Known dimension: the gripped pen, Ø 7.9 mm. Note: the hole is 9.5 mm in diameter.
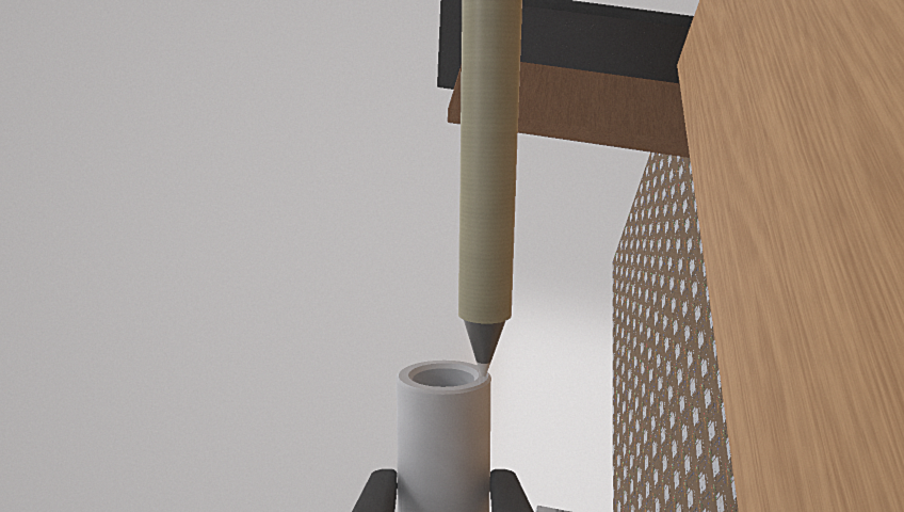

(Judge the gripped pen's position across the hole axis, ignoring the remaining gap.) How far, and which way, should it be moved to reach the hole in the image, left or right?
6 mm left
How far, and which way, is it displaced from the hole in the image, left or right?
6 mm right
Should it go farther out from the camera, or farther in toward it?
Farther out from the camera, 1 mm.
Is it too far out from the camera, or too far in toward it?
Too far in toward the camera, 1 mm.
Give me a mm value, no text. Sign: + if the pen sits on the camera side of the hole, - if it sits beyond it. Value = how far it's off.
1
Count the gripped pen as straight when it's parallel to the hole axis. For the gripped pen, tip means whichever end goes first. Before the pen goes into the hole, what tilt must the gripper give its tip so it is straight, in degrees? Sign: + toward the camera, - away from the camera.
+5°
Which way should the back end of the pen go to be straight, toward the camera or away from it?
Away from the camera, by 5°.
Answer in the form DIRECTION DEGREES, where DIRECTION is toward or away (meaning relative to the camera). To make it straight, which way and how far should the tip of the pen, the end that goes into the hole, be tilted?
toward 5
